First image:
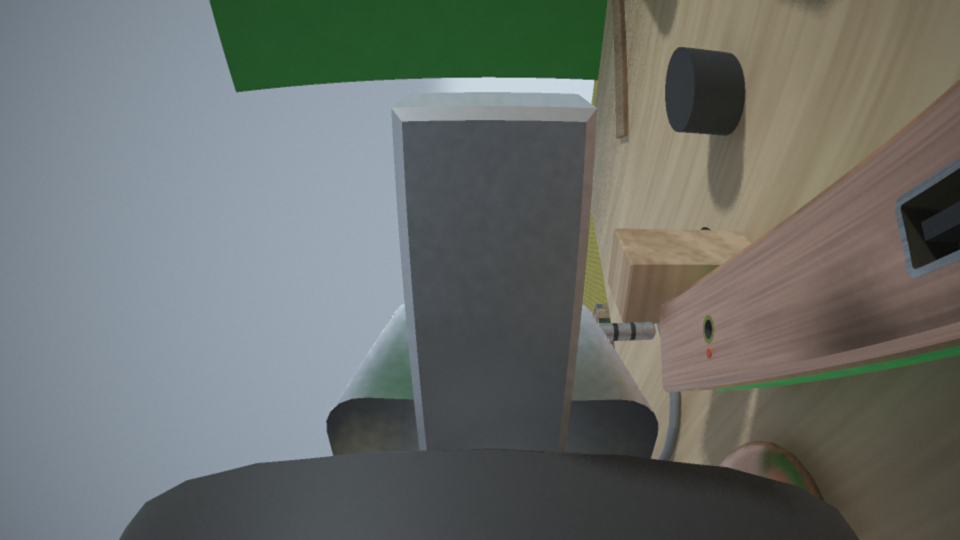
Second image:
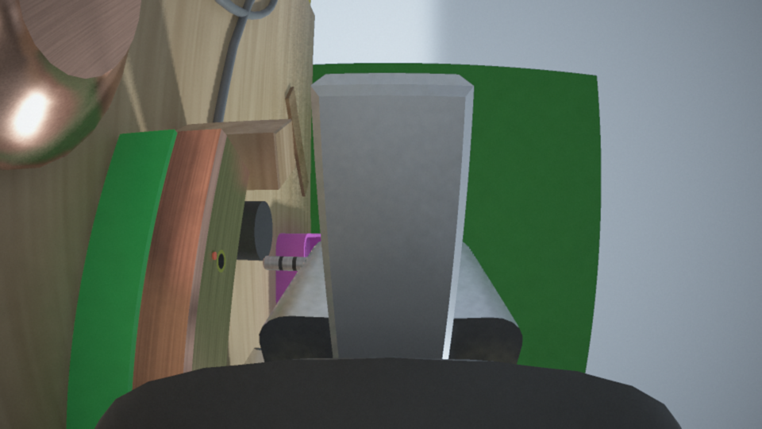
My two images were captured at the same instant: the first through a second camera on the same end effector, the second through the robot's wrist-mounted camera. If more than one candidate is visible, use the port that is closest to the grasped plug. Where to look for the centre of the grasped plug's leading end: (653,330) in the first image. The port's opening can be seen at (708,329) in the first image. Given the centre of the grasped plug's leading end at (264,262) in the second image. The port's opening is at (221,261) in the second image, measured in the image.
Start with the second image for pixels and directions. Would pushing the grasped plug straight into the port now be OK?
Yes. It's lined up and straight, so slide it straight in.
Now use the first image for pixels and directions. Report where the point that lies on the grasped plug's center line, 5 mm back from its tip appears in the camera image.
(629,331)
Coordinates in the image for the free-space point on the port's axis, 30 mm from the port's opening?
(564,332)
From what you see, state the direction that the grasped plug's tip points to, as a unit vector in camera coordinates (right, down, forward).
[1.00, -0.01, -0.01]
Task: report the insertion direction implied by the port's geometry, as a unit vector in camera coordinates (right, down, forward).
[1.00, 0.01, -0.02]
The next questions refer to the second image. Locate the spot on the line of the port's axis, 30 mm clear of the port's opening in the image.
(335,264)
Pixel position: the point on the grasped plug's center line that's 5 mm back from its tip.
(283,263)
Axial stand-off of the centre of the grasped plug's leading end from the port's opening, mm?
12.0 mm
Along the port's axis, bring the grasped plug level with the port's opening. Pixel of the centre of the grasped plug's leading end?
(221,261)
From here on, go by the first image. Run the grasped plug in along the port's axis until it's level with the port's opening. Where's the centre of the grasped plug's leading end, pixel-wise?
(708,329)
